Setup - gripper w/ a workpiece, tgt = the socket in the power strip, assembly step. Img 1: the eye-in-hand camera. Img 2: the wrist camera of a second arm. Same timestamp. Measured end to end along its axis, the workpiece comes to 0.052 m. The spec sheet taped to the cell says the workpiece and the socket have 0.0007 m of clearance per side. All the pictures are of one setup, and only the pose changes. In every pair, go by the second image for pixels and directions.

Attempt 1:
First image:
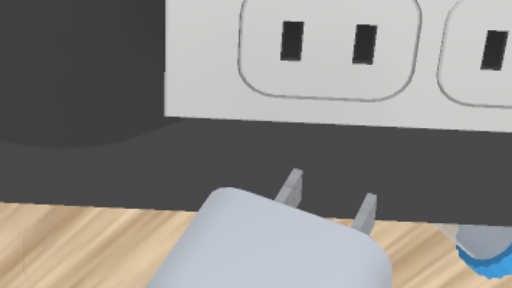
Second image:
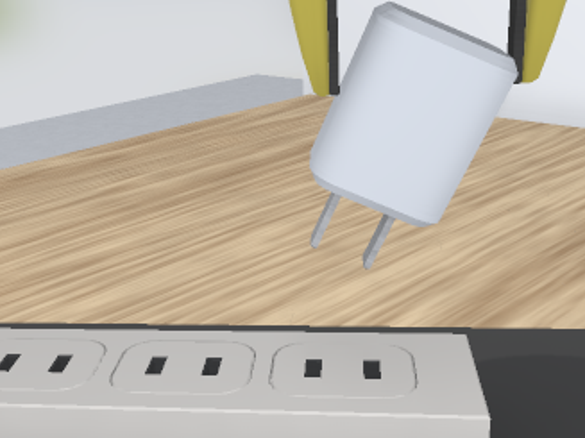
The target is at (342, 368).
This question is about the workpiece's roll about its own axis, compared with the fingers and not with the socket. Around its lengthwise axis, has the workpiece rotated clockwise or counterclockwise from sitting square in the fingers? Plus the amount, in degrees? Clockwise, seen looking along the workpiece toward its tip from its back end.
0°
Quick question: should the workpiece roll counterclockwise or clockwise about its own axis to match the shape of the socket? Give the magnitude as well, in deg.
clockwise, 2°
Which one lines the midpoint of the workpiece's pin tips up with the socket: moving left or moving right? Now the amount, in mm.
right, 0.9 mm
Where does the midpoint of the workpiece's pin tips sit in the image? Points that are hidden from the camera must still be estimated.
(339, 253)
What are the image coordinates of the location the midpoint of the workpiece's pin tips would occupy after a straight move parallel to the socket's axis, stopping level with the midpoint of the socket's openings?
(338, 338)
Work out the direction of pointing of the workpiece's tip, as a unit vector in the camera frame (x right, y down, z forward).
[-0.36, 0.83, 0.43]
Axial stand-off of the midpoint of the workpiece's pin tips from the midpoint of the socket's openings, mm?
21.4 mm

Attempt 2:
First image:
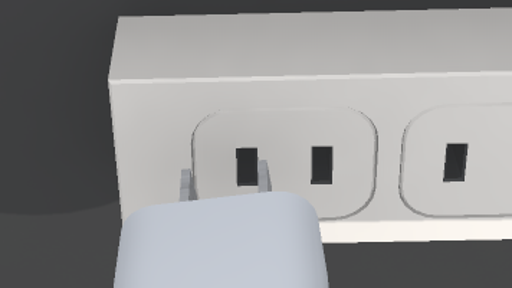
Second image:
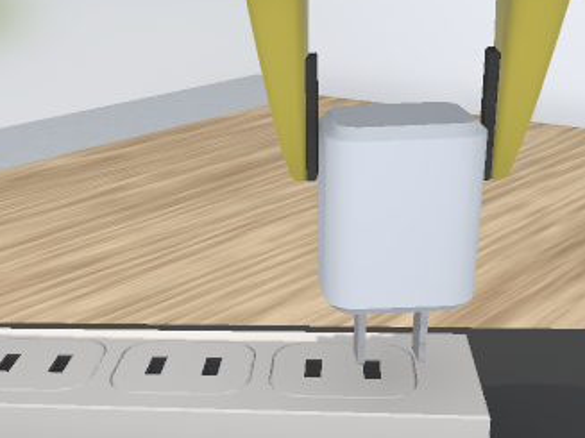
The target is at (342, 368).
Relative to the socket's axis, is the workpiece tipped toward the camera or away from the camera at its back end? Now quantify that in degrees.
0°
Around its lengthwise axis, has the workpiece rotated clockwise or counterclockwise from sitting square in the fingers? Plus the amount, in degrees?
counterclockwise, 9°
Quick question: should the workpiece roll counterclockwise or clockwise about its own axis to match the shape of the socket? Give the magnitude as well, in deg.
clockwise, 8°
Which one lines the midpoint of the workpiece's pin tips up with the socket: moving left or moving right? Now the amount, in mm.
left, 9.8 mm
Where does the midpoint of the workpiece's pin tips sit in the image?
(388, 357)
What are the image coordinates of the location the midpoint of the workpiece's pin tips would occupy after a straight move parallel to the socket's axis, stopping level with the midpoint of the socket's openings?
(388, 371)
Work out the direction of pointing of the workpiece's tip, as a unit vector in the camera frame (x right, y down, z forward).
[0.04, 0.91, 0.41]
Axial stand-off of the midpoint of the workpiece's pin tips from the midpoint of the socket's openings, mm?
3.6 mm

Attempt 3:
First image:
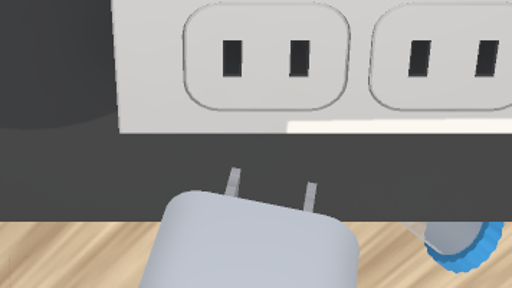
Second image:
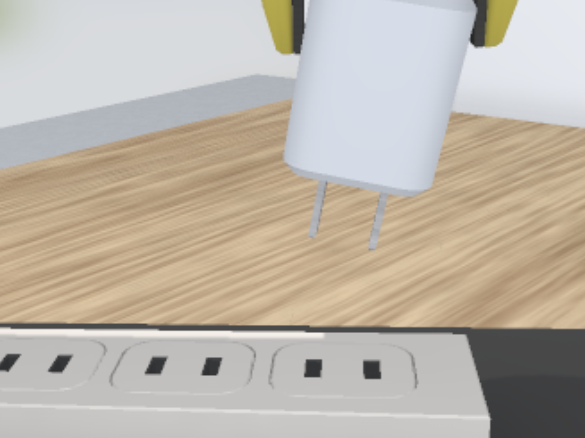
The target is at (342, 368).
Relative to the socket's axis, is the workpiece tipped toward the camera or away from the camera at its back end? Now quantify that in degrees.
toward, 3°
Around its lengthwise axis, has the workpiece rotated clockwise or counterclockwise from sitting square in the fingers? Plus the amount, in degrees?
clockwise, 5°
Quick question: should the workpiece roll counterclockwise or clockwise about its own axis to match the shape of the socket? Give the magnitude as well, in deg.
counterclockwise, 5°
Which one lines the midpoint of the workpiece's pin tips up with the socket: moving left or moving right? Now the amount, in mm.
right, 0.2 mm
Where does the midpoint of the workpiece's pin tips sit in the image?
(342, 239)
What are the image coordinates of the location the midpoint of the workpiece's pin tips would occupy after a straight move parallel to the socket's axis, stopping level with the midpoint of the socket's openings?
(341, 355)
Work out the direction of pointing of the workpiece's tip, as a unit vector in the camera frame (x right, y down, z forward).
[-0.12, 0.87, 0.47]
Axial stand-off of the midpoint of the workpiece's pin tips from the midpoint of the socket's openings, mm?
27.9 mm

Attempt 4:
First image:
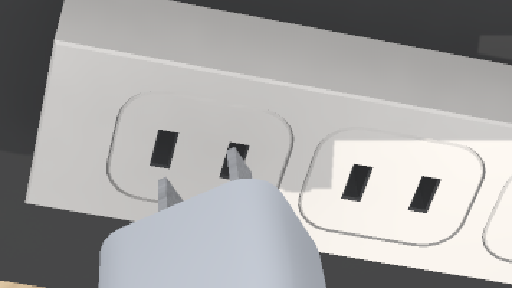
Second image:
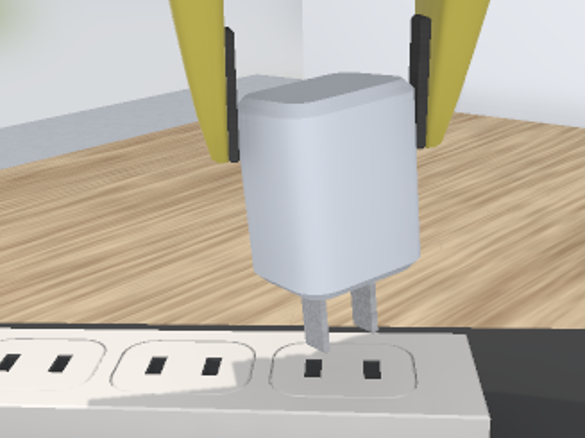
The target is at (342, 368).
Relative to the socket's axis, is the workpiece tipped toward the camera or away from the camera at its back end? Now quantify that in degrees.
0°
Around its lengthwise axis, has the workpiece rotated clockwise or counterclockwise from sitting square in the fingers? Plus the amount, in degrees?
counterclockwise, 26°
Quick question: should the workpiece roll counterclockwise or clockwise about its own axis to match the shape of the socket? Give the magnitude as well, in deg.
clockwise, 39°
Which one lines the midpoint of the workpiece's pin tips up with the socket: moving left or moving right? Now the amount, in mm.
right, 0.1 mm
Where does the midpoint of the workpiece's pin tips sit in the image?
(342, 338)
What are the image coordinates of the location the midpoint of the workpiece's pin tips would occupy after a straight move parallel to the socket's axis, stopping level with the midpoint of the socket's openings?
(341, 379)
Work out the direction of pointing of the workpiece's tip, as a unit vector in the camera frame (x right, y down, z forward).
[0.13, 0.91, 0.39]
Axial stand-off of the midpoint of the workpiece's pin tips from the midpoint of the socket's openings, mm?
9.8 mm

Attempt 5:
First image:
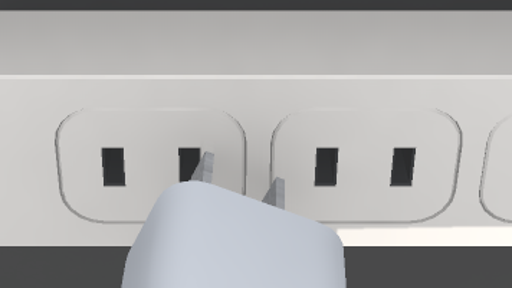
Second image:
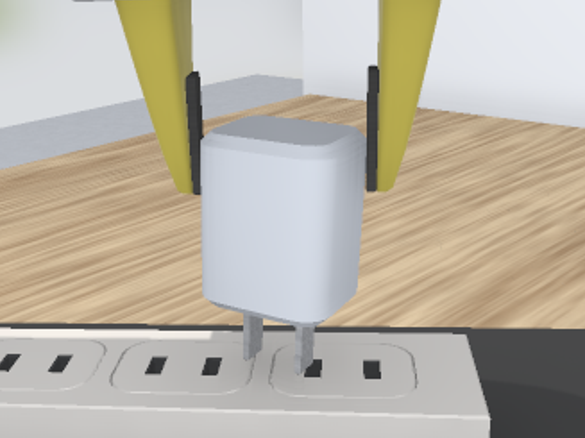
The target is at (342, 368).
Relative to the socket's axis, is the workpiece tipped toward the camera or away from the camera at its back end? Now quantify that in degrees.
0°
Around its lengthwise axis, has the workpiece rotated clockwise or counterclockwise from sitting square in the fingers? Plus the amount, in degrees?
clockwise, 23°
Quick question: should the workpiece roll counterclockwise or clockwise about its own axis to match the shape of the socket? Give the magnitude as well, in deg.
counterclockwise, 23°
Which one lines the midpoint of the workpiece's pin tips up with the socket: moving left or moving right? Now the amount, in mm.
right, 14.2 mm
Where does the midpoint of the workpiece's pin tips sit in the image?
(277, 362)
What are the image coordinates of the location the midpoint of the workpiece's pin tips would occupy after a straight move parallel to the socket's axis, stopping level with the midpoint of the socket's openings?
(277, 364)
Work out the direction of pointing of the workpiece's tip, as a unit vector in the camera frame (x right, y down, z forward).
[0.00, 0.91, 0.41]
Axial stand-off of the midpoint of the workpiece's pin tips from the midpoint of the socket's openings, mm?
0.5 mm
